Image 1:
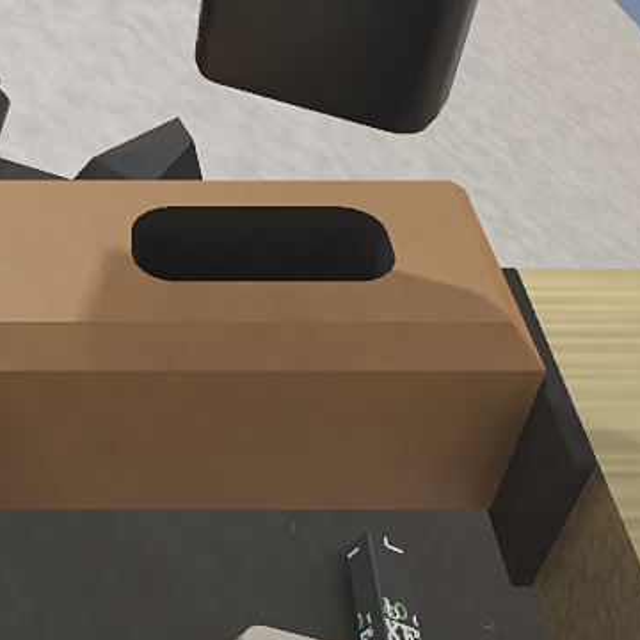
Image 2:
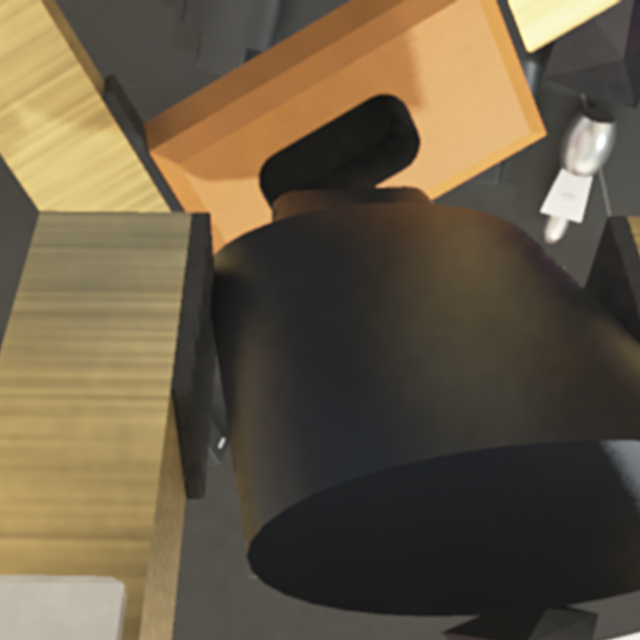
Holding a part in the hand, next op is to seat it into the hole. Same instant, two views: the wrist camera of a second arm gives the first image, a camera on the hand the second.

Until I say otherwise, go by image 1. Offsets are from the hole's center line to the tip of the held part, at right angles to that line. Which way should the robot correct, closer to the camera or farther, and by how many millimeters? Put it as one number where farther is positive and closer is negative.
-2.5 mm
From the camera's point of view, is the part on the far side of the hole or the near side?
The far side
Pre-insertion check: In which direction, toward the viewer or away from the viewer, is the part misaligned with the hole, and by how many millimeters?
Away from the viewer, 2.5 mm
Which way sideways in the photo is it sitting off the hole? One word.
right
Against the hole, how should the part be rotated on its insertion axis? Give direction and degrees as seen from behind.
Anticlockwise 27.3°
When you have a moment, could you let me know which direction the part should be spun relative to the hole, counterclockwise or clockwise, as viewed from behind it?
Counterclockwise
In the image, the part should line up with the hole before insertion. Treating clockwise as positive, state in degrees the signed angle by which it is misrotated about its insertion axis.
+27.3°
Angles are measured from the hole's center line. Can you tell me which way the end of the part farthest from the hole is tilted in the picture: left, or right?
Right
